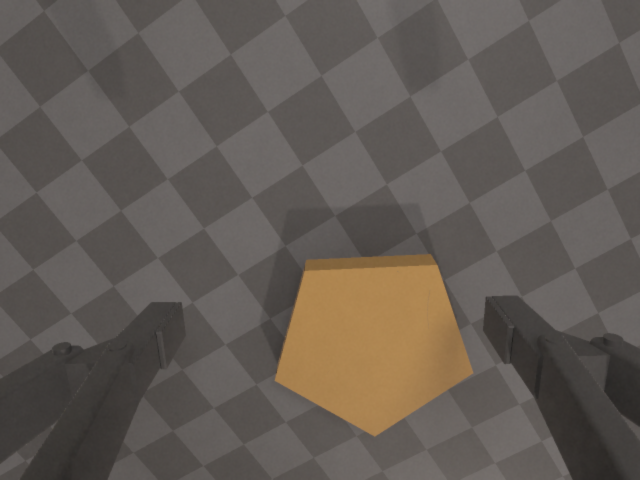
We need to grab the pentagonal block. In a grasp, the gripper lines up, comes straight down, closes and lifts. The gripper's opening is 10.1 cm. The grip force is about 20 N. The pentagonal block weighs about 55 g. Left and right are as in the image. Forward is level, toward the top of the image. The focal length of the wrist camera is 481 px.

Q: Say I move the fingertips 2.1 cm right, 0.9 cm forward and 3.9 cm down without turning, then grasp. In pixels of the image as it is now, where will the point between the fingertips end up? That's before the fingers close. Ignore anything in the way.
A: [384, 252]

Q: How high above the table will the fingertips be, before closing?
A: 0.5 cm

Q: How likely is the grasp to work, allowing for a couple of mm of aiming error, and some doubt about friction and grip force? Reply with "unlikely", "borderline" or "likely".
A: unlikely

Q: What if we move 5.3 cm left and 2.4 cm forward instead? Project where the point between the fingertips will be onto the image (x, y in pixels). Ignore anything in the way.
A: [170, 247]

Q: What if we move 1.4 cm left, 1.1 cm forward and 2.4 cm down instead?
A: [296, 260]
